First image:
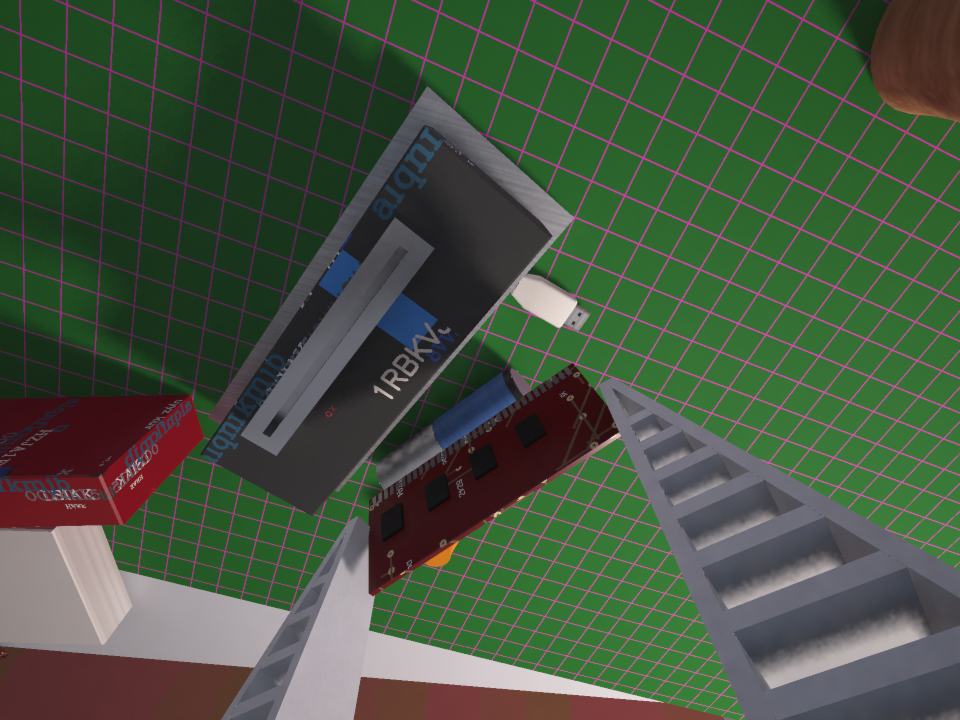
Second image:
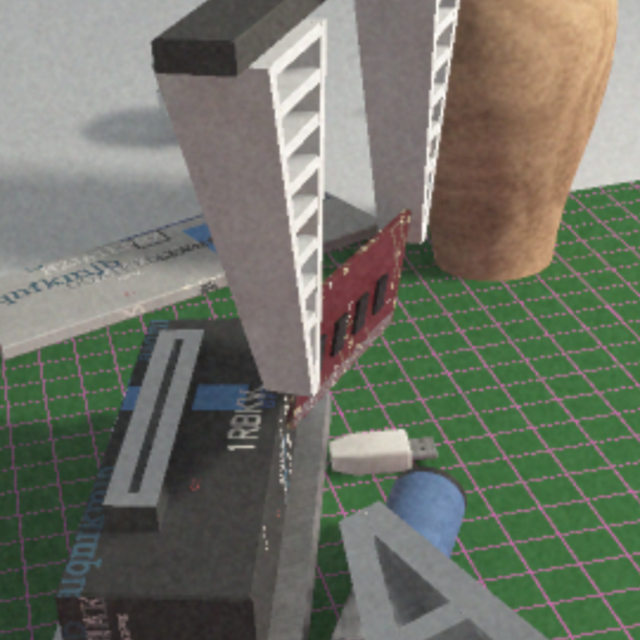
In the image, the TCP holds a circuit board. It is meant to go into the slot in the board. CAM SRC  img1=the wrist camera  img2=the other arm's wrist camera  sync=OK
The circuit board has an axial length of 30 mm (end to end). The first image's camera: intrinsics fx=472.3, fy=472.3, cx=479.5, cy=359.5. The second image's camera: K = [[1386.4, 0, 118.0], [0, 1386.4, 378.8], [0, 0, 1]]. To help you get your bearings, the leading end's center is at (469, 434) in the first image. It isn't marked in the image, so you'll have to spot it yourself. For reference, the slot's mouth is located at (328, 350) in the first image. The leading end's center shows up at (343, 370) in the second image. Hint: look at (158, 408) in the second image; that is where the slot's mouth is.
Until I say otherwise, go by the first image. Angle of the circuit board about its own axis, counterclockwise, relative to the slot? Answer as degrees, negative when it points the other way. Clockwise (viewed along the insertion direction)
-17
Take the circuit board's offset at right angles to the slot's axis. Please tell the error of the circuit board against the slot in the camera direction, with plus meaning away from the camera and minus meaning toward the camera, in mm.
+9.7 mm
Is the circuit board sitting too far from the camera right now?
Yes
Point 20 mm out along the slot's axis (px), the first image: (304, 385)
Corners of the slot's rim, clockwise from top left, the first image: (398, 246), (406, 253), (270, 436), (263, 431)
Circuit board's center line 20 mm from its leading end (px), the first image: (484, 484)
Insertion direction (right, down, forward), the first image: [-0.01, -0.42, 0.91]
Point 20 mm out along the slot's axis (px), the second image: (149, 334)
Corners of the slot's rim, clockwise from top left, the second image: (174, 339), (183, 339), (138, 491), (127, 491)
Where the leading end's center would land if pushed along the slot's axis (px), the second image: (344, 394)
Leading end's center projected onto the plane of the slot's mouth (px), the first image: (469, 422)
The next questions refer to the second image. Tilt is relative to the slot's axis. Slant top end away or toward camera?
toward
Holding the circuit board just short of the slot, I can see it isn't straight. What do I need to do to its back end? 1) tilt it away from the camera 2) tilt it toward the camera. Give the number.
2
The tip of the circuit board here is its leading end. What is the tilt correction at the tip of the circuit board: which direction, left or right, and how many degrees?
Right, 11°
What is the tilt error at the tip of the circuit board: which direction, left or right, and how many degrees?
Left, 11°
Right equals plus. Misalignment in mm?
43.6 mm
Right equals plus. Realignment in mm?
-43.6 mm
